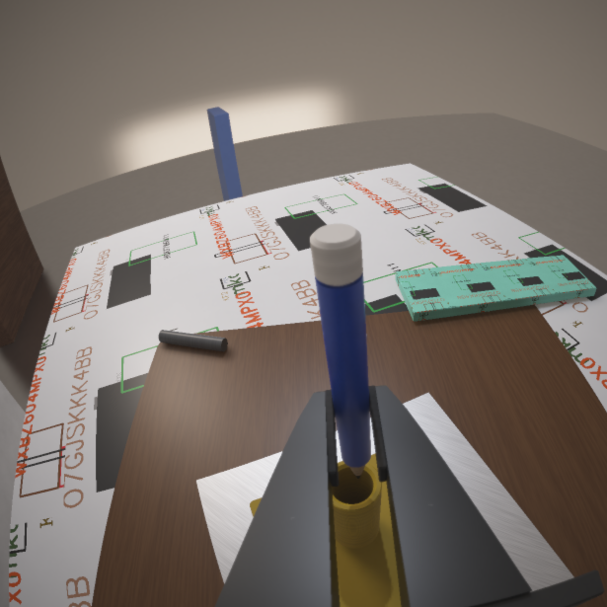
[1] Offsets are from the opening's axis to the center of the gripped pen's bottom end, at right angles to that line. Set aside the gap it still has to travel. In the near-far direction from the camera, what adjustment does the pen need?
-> Move it nearer the camera.
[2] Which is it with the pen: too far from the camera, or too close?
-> Too far from the camera, 1.9 mm.
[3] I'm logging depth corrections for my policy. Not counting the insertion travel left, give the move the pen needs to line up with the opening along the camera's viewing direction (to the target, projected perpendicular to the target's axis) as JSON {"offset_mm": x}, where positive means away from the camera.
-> {"offset_mm": -1.9}
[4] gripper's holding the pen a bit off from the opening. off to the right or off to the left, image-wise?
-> to the right
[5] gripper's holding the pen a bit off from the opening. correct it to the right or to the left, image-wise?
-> to the left
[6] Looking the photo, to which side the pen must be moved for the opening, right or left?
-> Left
